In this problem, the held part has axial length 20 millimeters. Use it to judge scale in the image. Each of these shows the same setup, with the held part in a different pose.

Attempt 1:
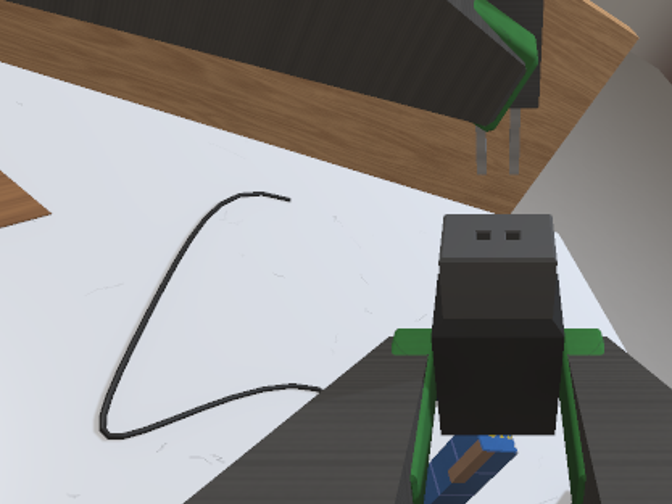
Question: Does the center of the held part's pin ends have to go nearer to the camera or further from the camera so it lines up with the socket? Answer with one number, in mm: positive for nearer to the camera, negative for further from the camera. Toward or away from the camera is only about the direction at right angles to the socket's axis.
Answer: 0.0

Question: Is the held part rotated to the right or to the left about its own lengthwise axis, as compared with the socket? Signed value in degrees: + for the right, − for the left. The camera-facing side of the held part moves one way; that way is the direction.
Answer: 0.0

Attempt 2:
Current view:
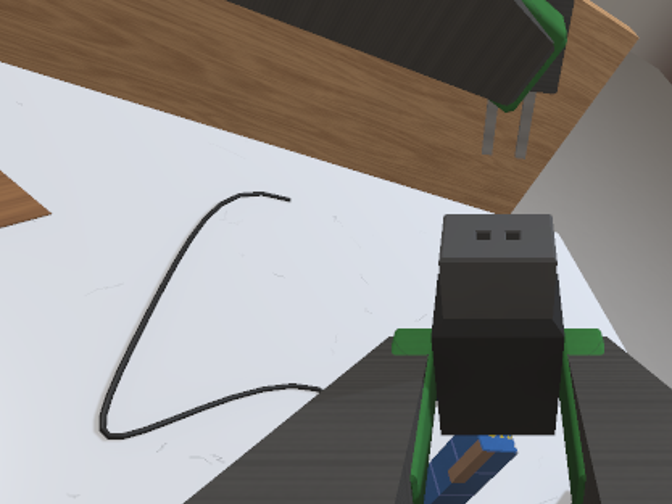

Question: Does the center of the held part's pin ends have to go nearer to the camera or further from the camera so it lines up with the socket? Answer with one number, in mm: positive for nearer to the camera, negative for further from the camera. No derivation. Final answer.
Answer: -1.0

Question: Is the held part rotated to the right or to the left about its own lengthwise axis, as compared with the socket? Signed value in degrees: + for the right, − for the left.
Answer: 0.0

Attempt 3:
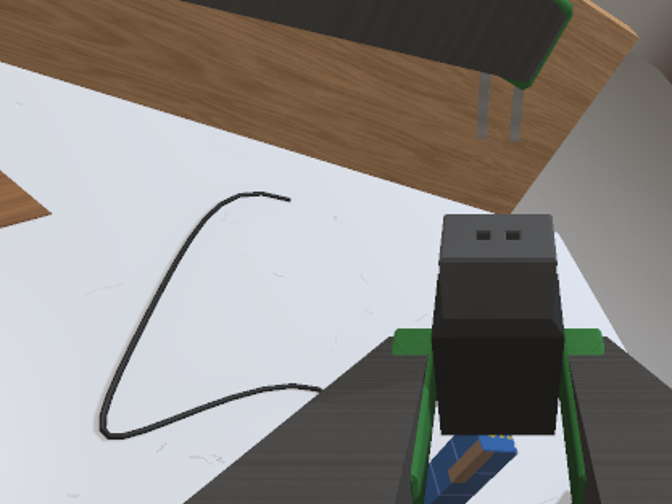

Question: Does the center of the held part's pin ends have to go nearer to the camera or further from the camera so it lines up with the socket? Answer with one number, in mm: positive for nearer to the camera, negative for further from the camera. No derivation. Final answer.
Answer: 1.5

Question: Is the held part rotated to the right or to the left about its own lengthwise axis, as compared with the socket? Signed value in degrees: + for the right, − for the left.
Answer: -1.9

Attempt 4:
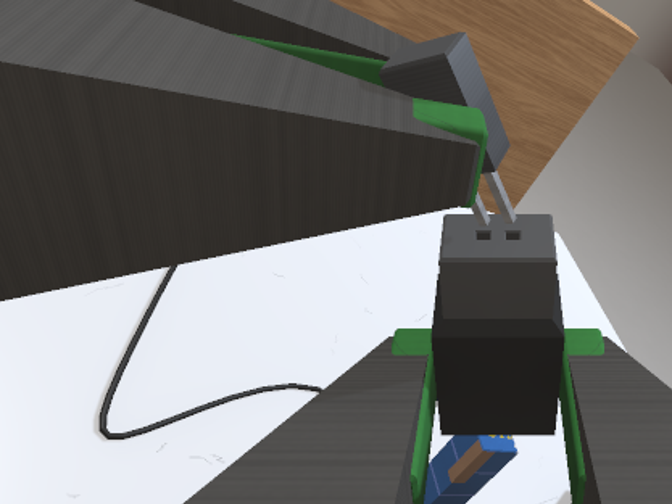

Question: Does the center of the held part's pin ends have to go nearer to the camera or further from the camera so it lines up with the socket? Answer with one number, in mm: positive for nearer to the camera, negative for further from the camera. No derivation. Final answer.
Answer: 0.2

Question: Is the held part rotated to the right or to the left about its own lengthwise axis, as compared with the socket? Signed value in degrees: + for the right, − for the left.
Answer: -22.5

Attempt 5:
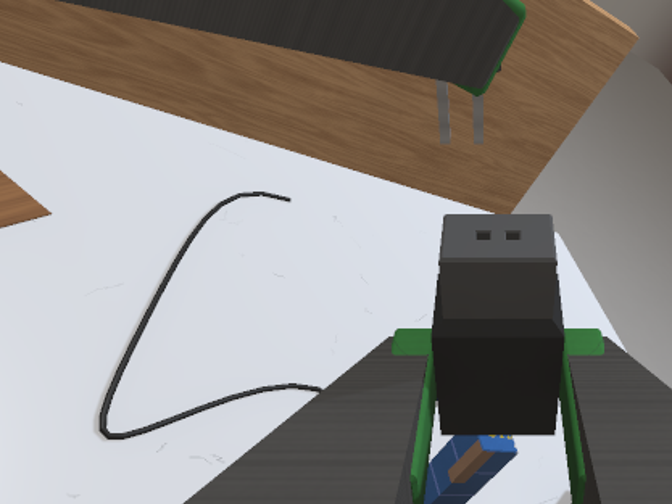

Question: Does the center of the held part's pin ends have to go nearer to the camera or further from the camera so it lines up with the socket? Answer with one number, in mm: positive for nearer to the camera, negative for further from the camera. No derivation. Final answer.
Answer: 0.2

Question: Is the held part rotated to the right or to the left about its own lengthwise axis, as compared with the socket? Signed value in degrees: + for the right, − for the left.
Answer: 1.3
